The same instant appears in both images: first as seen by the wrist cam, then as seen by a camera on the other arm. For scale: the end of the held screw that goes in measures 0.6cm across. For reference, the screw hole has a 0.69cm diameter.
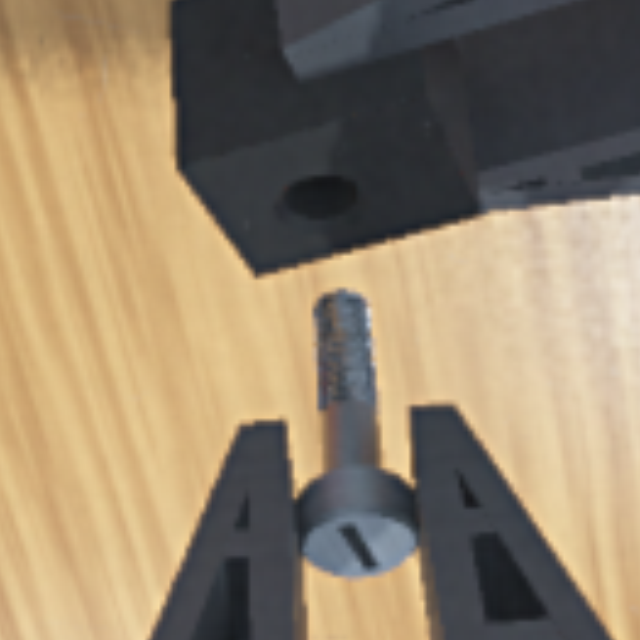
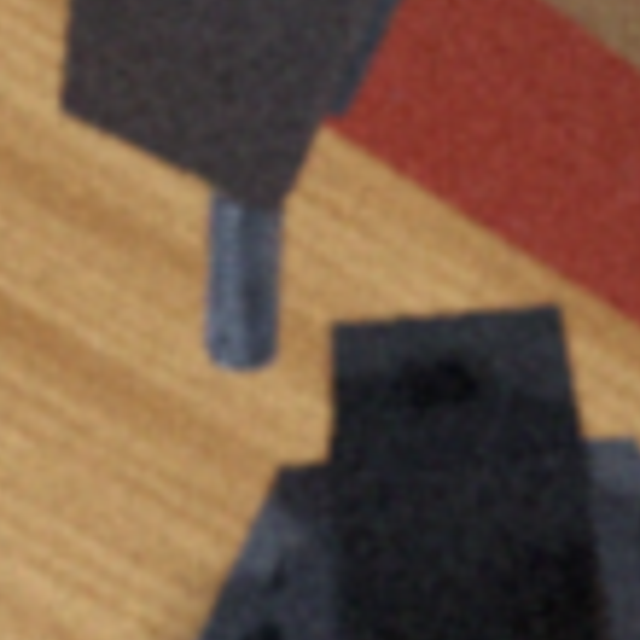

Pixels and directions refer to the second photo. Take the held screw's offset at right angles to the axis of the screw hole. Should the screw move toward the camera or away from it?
toward
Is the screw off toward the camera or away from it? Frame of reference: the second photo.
away
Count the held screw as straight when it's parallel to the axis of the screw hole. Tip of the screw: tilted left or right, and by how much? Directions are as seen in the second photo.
Left by 10°
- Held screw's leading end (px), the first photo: (341, 307)
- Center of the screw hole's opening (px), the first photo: (321, 205)
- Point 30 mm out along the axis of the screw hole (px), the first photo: (346, 491)
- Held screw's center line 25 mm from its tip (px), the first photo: (355, 504)
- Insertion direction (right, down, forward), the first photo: [-0.07, -0.91, 0.40]
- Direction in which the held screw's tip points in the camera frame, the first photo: [-0.05, -0.83, 0.56]
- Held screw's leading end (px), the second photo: (241, 354)
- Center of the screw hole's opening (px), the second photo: (436, 375)
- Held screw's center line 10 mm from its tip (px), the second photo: (245, 241)
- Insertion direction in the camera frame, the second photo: [0.08, 0.78, 0.62]
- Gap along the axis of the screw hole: 1.3 mm
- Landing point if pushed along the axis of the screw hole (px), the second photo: (243, 369)
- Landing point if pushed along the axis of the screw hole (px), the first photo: (340, 297)
